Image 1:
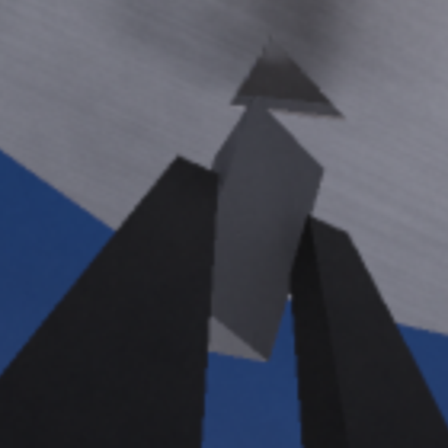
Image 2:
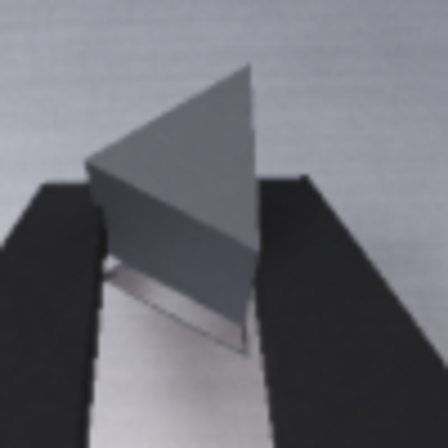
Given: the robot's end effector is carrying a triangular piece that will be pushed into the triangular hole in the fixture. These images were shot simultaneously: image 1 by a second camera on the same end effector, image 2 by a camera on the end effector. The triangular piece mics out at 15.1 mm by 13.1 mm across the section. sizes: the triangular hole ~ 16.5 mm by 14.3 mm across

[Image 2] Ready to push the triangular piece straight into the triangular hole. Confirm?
Yes. It's lined up and straight, so push it straight in.
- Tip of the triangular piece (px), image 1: [264, 141]
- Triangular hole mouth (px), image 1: [281, 89]
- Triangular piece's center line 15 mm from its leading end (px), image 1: [233, 236]
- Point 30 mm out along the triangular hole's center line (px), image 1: [218, 277]
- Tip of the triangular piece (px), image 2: [196, 251]
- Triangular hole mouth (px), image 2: [195, 274]
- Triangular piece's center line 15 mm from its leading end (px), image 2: [197, 207]
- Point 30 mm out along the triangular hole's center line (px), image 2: [197, 186]
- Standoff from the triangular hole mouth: 9.1 mm
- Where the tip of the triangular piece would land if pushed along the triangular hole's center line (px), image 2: [195, 274]
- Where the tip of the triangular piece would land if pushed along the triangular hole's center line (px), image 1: [281, 89]
